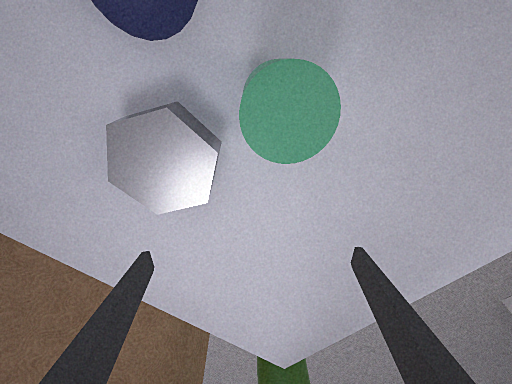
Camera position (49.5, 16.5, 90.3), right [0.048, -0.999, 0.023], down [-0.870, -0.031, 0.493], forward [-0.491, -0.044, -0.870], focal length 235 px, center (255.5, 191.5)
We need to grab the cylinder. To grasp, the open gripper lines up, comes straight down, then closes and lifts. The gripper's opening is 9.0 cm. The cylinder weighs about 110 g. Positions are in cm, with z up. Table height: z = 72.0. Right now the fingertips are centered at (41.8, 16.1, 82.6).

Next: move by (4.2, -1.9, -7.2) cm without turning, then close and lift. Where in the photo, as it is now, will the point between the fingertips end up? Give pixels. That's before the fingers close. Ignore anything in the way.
(284, 125)

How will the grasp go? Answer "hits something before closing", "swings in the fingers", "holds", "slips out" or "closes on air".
holds
